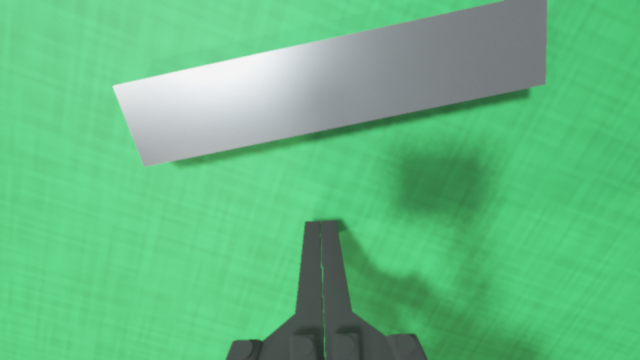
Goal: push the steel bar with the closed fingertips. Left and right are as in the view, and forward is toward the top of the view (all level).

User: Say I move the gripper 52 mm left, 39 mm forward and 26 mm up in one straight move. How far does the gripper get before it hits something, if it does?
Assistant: All the way

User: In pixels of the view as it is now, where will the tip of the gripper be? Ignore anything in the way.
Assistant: [137, 148]

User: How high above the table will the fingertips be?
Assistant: 32 mm

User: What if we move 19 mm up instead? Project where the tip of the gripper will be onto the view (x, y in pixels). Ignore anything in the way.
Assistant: [321, 256]
